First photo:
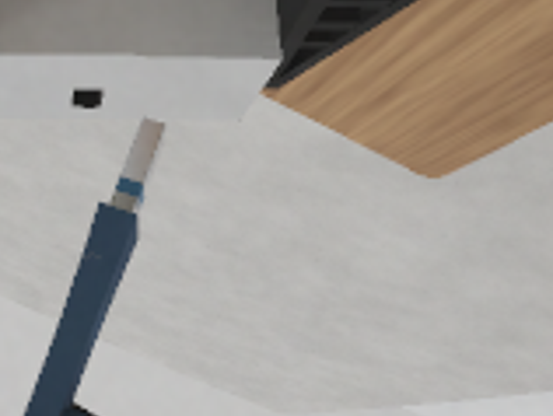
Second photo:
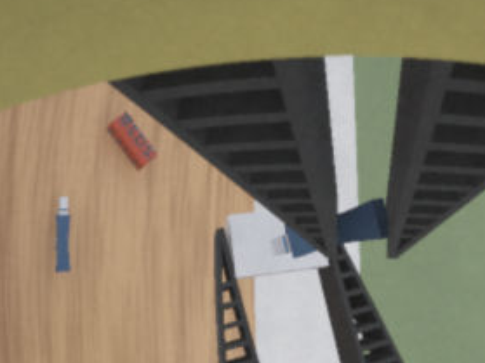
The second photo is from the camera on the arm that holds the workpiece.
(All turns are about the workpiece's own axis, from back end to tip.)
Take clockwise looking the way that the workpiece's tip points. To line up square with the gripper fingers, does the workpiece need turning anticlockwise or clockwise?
clockwise
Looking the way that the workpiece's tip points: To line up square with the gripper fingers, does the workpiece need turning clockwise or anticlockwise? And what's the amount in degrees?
clockwise, 19 degrees
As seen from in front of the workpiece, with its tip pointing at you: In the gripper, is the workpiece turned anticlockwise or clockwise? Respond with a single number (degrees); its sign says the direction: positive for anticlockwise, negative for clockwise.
-19
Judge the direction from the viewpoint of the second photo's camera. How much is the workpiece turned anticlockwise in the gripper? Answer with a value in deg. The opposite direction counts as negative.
19
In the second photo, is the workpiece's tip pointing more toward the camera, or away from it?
away
